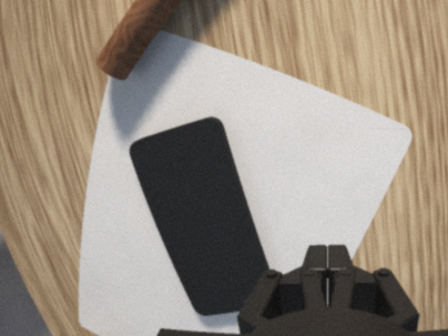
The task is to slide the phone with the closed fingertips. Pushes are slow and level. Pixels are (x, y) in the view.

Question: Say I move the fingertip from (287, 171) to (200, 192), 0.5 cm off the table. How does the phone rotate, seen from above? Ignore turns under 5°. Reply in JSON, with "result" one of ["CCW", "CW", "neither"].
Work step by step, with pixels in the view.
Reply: In the view, it goes mostly left.
The center of mass is at (204, 227).
The push's line passes above the center of mass.
Pushing left, above the center of mass, turns it counterclockwise.
Answer: {"result": "CCW"}
